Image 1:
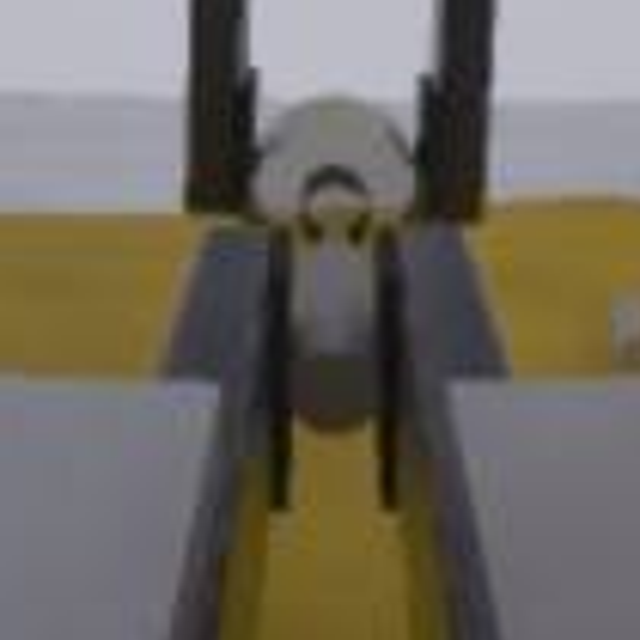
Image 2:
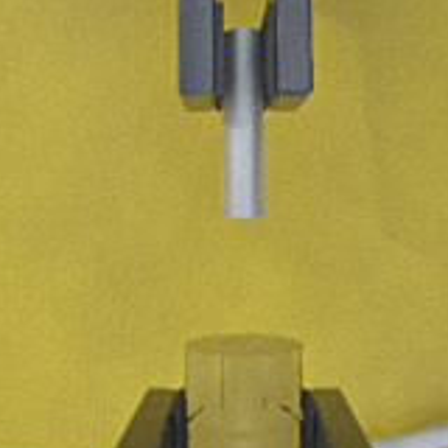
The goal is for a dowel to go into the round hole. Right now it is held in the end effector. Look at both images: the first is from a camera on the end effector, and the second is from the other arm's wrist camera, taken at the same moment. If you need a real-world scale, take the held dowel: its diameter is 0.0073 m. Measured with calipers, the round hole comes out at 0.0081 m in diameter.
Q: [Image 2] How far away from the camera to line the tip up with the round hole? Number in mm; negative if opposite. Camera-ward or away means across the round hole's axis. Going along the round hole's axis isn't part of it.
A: 0

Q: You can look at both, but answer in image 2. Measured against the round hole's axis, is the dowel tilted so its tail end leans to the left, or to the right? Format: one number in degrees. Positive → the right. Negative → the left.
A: 0
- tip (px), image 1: (334, 275)
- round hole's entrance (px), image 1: (334, 221)
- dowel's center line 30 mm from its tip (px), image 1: (334, 380)
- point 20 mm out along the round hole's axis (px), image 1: (335, 270)
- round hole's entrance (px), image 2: (243, 344)
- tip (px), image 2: (243, 216)
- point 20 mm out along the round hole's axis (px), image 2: (243, 233)
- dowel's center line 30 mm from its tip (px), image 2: (242, 50)
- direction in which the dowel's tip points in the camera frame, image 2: [0.00, 1.00, 0.00]
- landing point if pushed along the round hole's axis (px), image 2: (244, 344)
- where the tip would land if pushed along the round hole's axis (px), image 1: (334, 218)

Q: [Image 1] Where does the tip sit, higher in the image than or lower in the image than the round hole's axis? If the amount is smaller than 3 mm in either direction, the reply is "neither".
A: neither

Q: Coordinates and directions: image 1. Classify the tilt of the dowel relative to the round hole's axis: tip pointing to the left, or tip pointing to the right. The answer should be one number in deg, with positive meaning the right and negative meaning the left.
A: 0
